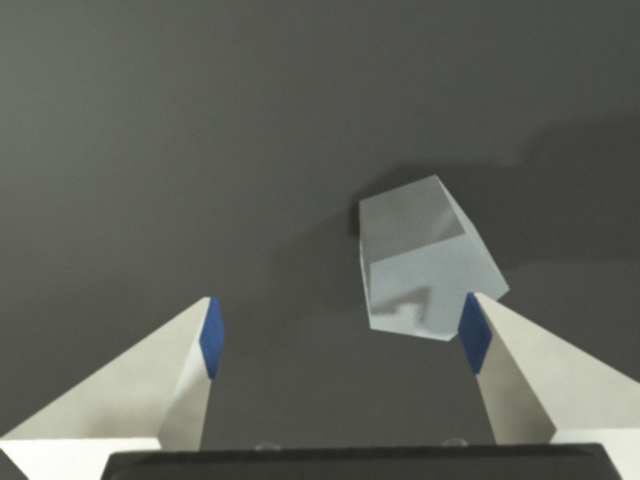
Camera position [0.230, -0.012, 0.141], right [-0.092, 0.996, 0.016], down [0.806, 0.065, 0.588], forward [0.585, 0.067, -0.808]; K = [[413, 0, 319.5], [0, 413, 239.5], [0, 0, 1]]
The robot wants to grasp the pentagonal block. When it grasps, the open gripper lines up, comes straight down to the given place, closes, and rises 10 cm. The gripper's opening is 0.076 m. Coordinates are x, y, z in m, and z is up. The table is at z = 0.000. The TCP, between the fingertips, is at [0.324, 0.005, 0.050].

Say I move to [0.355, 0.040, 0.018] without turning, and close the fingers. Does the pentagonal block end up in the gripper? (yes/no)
no

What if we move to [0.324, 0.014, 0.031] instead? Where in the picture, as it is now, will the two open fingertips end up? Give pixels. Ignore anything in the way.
[255, 278] and [470, 274]

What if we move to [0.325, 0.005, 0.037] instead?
[227, 290] and [450, 287]

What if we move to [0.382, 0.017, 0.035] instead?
[262, 384] and [439, 381]
